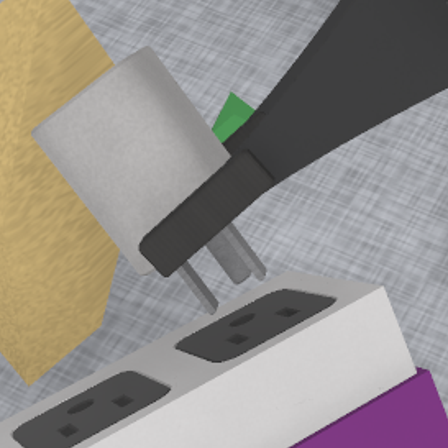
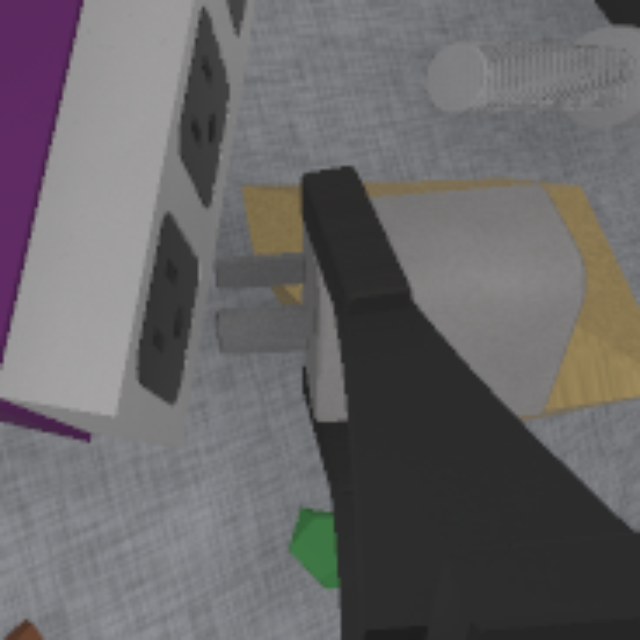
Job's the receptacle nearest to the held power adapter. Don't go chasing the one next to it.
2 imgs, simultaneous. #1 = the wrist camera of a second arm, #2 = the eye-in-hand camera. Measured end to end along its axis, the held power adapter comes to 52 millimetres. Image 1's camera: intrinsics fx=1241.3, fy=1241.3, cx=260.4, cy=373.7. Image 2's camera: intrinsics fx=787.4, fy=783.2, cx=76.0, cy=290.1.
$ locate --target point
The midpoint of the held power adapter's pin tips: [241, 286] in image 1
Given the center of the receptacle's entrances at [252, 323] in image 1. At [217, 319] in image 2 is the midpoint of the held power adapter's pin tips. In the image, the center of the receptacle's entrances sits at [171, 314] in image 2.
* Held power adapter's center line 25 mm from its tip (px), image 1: [170, 192]
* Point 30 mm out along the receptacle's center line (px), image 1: [198, 195]
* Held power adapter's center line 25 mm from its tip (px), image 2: [366, 311]
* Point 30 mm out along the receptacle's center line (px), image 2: [344, 333]
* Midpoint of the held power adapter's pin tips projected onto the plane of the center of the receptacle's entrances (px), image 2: [169, 314]
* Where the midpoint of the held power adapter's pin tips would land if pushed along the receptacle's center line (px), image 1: [257, 322]

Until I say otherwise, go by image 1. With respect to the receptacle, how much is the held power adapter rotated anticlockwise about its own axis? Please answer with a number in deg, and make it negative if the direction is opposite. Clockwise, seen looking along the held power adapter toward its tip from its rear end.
-30

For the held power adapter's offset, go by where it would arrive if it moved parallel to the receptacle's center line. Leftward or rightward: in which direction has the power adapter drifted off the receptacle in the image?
Rightward

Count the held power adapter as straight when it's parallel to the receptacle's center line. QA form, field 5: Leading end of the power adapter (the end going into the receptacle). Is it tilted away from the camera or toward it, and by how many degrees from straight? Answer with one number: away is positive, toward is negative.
-3°

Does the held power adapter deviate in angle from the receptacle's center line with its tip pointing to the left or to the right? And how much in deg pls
14° right

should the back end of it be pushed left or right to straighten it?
right
